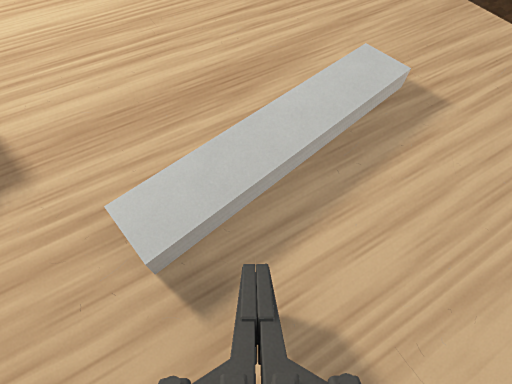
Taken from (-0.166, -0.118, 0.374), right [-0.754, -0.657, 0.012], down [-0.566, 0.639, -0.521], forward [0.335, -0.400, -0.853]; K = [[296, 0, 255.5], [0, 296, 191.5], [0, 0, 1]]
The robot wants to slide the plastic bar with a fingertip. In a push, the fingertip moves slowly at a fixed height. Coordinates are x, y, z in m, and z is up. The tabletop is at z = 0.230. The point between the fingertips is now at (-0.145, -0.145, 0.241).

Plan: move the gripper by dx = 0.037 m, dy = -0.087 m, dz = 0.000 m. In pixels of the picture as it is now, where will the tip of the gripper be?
(304, 131)

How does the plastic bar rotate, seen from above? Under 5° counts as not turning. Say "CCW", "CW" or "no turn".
no turn

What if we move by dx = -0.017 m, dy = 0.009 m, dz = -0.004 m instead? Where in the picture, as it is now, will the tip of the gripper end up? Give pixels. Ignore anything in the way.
(271, 326)

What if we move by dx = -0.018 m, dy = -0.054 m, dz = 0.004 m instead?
(356, 219)
